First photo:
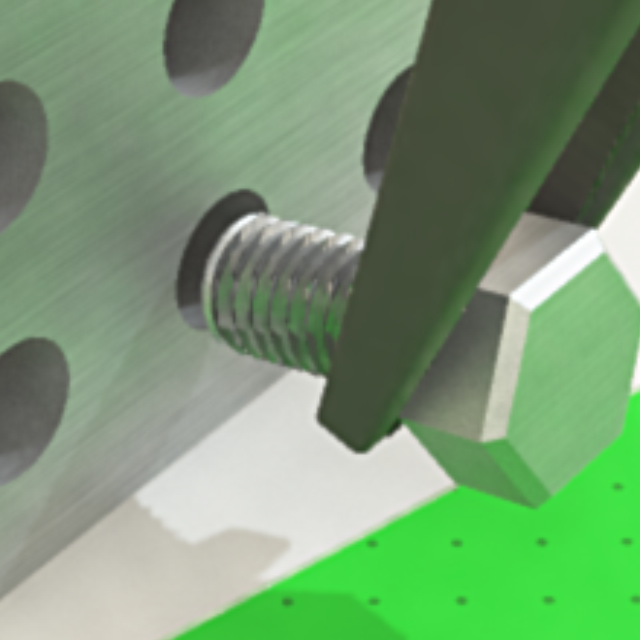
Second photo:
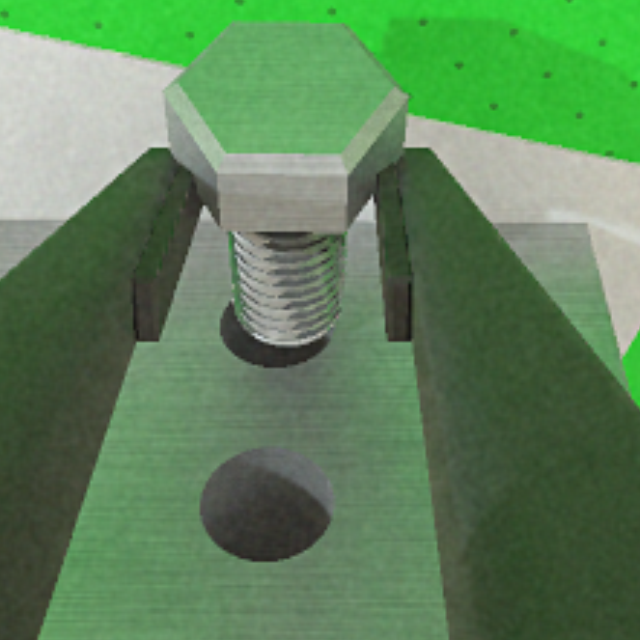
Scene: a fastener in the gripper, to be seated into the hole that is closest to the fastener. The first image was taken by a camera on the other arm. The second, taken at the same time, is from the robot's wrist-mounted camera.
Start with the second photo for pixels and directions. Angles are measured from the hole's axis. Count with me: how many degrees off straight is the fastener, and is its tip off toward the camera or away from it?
9.7 degrees, away from the camera.

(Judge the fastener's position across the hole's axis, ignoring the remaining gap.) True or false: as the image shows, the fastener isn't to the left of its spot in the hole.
True

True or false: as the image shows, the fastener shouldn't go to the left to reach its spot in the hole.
False
